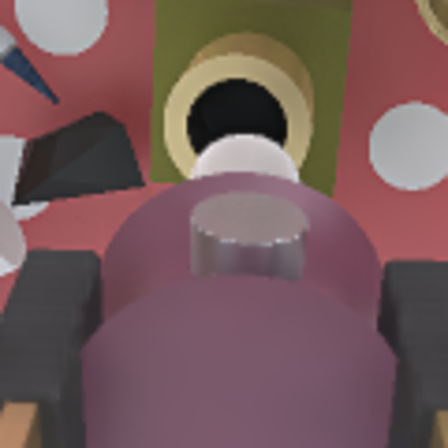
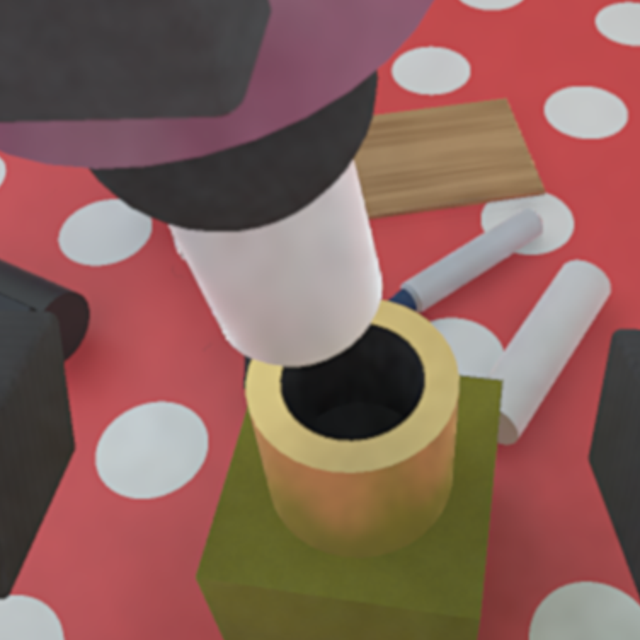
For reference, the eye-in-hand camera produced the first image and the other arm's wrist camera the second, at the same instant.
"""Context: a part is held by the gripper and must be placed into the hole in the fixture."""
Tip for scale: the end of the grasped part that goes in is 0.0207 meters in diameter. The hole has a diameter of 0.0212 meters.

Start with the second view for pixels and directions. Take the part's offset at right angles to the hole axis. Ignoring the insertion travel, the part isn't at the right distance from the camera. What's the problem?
It's too close to the camera.
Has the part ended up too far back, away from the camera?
No
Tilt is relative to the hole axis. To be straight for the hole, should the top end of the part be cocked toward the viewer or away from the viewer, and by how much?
Away from the viewer, 3°
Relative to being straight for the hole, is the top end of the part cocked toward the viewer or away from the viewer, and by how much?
Toward the viewer, 3°
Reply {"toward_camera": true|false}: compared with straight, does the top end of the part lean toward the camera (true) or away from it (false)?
{"toward_camera": true}
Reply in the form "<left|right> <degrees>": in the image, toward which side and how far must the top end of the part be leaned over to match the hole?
right 7
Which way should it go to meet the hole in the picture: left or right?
Right
